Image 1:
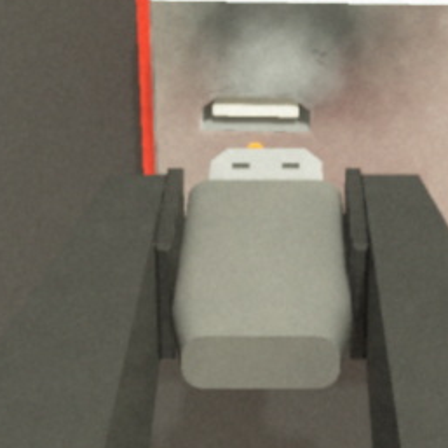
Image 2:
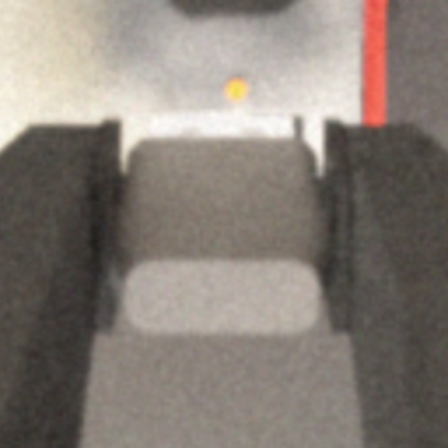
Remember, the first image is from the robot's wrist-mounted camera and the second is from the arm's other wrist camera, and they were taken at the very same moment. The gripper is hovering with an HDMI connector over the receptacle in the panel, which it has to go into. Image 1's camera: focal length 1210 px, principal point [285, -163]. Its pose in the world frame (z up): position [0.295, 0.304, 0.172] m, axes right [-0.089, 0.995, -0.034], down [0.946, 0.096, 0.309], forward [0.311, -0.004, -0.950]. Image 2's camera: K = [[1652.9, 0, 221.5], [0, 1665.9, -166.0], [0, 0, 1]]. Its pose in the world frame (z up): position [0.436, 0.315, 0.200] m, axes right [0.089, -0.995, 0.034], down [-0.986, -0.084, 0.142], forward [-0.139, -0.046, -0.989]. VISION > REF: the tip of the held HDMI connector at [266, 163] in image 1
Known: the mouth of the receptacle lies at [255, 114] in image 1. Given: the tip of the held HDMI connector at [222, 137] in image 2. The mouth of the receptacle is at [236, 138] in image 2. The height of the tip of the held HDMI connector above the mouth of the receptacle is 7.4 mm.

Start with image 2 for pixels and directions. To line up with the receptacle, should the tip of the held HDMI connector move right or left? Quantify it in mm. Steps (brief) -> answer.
Tip at [222, 137], receptacle at [236, 138]
Gap along the axis ≈ 7.4 mm
Pushed straight in, it lands at [219, 114]
Its miss has a component of 14.3 px left
Scale that way ≈ 9.45 px/mm
Offset = 14.3 / 9.45 = 1.5 mm
=> 1.5 mm right
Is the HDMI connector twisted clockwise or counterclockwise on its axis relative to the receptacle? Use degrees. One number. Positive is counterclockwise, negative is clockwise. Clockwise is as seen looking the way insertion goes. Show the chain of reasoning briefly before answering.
Across its tip, its midline runs from [152, 137] to [291, 137]
Matched to the receptacle, that would run from [152, 137] to [291, 137]
So it's rolled about 0°
=> 0
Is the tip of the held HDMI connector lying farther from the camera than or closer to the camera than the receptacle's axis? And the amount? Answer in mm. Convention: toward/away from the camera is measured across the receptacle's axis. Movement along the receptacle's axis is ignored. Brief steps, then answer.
Image 2: tip at [222, 137], receptacle at [236, 138]
Image 1: tip at [266, 163], receptacle at [255, 114]
Let g be the gap along the axis, d the offset away from image 2's camera, and s the offset to the right in image 2
s ≈ -1.5 mm
In image 2 it looks -0.4 mm out along the axis: 0.32 g + 0.95 d + 0.01 s = -0.4
In image 1 it looks 5.9 mm out along the axis: 0.52 g - 0.84 d + 0.19 s = 5.9
Solving: g = 7.3 mm, d = -2.9 mm
=> 2.9 mm closer
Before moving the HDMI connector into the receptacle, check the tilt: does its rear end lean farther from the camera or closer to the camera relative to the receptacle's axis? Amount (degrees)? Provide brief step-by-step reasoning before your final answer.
If it were straight, the HDMI connector would be seen about 19° from end-on
It's seen about 20° from end-on
Its rear end leans 20 - 19 = 1° farther from the camera, so its tip points closer to the camera
=> 1° farther
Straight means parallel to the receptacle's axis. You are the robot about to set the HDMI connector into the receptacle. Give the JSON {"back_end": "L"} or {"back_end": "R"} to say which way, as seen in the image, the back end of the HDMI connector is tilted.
{"back_end": "L"}
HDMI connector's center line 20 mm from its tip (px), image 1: [263, 260]
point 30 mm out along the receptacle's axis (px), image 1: [239, 259]
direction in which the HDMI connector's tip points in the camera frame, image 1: [0.00, -0.28, 0.96]
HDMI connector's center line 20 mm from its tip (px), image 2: [222, 216]
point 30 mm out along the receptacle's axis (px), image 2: [251, 249]
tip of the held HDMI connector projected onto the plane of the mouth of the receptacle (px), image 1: [269, 132]
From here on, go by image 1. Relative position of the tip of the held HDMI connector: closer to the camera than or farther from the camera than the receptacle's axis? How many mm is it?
2.5 mm farther
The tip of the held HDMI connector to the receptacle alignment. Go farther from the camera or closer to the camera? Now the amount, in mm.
2.5 mm closer
